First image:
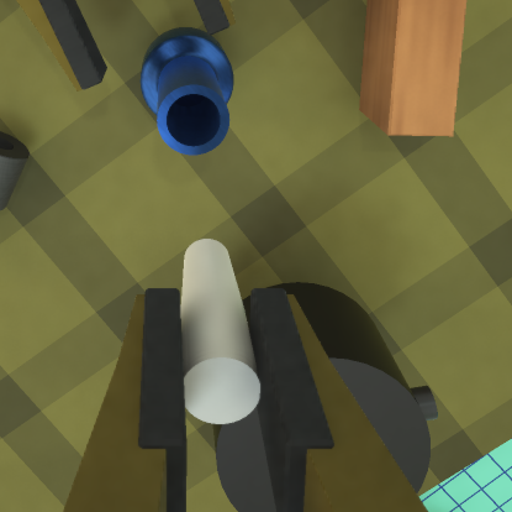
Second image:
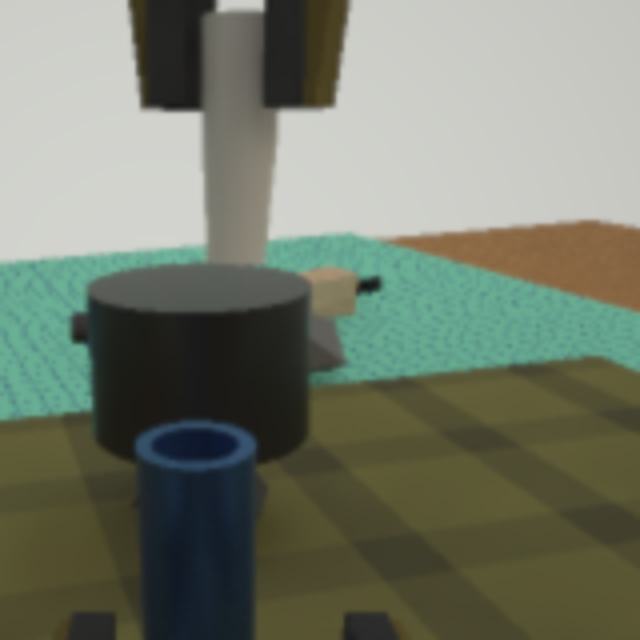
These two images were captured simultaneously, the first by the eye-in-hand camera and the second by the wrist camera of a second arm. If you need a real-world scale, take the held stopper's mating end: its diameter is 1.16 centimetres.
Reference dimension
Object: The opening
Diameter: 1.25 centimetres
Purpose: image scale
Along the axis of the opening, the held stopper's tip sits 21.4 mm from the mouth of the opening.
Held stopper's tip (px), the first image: (206, 258)
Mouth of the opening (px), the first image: (193, 120)
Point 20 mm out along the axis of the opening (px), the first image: (197, 146)
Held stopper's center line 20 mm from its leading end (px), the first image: (213, 320)
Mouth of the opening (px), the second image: (195, 444)
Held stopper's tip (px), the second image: (236, 261)
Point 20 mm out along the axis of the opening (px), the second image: (192, 305)
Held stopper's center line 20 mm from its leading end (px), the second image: (239, 132)
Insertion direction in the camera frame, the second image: [0.03, 0.97, 0.26]
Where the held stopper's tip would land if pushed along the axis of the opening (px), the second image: (236, 389)
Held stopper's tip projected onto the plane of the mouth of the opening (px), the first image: (201, 216)
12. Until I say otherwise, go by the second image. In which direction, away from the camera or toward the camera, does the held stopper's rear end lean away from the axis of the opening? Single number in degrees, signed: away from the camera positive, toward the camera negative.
5
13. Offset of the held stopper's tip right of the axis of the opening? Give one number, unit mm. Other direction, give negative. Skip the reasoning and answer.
6
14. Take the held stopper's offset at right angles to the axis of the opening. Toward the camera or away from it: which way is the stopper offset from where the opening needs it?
Away
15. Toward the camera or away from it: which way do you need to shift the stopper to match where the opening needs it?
Toward
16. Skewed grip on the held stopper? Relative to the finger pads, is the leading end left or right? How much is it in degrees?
0°
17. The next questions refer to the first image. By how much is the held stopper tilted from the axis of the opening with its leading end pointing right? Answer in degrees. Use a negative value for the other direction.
1
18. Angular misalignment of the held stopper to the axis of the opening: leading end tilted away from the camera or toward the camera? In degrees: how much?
Toward, 5°
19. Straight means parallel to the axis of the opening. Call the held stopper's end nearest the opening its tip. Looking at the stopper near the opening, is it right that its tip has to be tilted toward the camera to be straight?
No
